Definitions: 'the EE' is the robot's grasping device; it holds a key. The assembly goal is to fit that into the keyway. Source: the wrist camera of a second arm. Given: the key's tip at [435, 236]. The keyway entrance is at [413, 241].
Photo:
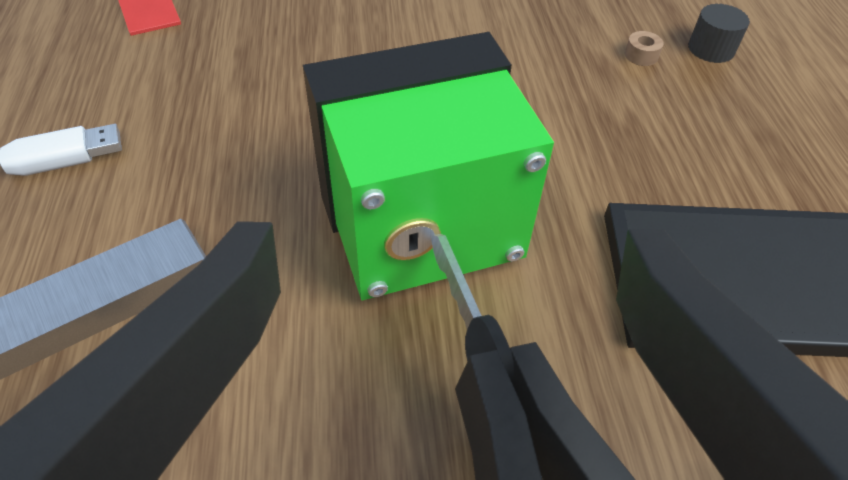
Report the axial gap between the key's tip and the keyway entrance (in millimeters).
0.2 mm
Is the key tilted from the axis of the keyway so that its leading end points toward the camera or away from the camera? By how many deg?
Toward, 0.7°
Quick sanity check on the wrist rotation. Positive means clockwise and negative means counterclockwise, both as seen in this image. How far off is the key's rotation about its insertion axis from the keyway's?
9.4°
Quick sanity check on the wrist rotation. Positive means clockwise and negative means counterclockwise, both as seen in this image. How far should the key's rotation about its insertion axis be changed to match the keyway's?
-9.4°
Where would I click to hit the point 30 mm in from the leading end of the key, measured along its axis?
[471, 317]
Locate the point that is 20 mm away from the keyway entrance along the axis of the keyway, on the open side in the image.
[435, 294]
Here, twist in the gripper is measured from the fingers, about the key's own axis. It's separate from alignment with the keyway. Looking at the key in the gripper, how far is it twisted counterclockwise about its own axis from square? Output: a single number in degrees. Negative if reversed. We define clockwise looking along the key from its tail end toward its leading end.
0.0
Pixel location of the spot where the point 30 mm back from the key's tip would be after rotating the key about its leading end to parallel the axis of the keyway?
[471, 317]
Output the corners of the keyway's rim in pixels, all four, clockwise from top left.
[408, 234], [418, 232], [417, 249], [408, 251]
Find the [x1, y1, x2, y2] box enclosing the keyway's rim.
[408, 232, 418, 251]
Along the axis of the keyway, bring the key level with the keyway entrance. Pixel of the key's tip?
[435, 236]
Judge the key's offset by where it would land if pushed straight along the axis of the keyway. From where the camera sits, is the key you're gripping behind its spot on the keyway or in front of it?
Behind
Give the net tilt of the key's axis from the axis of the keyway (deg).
0.7°
